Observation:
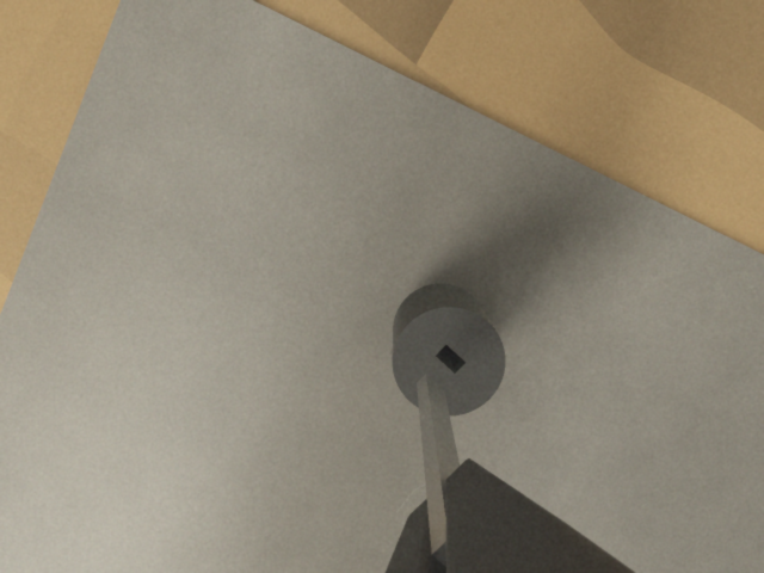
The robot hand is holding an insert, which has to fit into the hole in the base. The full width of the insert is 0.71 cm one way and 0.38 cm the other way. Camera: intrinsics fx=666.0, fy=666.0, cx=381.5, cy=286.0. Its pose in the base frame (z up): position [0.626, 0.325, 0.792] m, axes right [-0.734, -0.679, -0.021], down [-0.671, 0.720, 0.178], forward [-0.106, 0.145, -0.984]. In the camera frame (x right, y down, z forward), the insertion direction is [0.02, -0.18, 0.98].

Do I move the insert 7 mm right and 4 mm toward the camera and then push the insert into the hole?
Yes. It's already straight, so go ahead.
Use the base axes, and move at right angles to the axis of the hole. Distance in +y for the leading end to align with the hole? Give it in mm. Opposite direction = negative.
-8
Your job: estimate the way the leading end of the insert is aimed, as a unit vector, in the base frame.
[0.00, 0.00, -1.00]
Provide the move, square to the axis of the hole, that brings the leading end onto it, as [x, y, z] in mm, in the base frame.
[-1.2, -8.0, 0.0]
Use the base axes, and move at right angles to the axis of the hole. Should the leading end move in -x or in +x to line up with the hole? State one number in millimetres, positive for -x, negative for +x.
1
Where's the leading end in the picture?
(430, 386)
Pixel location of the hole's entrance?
(450, 359)
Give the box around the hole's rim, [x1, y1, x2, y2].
[435, 344, 466, 373]
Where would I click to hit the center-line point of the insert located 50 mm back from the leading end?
(442, 464)
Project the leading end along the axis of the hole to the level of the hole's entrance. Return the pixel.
(428, 375)
